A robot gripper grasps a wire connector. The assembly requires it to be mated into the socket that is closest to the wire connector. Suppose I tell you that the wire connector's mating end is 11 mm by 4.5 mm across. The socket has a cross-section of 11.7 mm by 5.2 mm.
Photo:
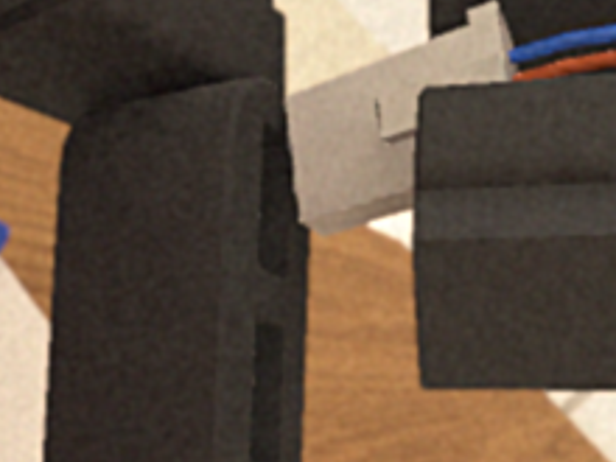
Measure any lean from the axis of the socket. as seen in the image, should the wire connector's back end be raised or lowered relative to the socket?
it should be lowered.
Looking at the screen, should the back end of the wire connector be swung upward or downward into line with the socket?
downward
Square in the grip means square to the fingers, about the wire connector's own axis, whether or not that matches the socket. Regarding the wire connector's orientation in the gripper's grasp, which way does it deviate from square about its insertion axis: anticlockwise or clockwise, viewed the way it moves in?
Anticlockwise
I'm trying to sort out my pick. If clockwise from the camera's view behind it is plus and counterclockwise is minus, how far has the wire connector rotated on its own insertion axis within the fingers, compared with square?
-26°
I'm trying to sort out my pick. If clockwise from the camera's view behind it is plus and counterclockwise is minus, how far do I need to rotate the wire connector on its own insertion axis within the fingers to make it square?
26°
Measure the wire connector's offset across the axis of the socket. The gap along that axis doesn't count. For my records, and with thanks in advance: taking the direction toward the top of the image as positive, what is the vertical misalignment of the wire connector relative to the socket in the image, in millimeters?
+2 mm
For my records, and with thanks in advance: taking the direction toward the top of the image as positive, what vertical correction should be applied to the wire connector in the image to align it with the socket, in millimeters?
-2 mm
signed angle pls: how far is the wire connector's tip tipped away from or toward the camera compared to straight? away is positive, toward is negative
-3°
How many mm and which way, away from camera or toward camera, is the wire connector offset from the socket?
4 mm away from the camera.
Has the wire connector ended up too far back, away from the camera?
Yes
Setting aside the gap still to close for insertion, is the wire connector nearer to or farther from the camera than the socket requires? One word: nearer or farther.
farther
